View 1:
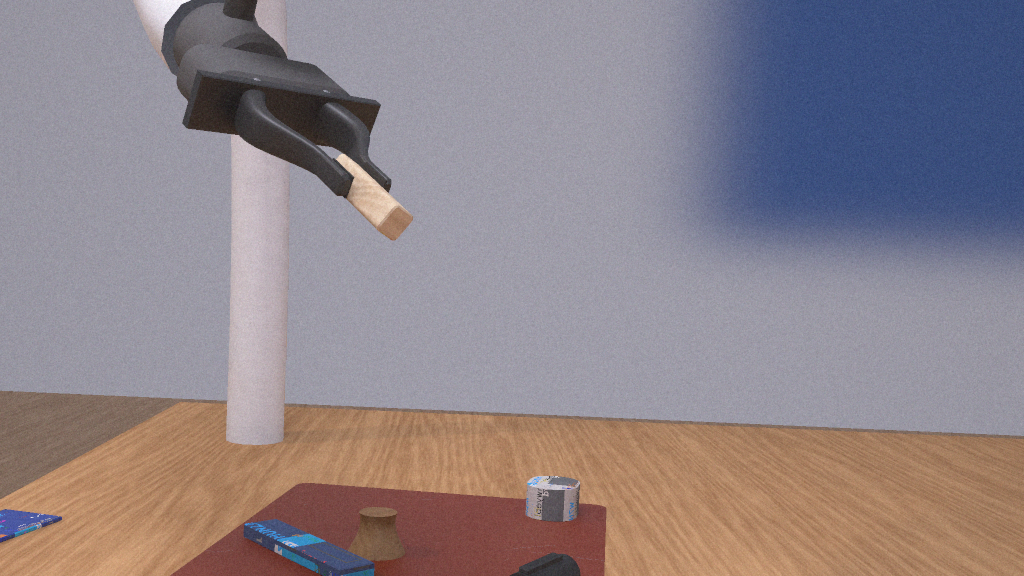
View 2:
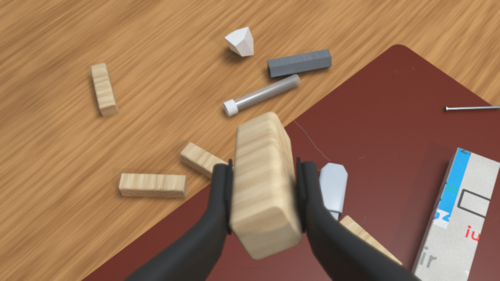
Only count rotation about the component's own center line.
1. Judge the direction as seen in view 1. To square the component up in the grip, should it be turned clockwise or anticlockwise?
anticlockwise

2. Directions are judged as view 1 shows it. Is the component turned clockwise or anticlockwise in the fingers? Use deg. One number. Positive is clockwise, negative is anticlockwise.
25.3

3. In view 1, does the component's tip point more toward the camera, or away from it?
toward
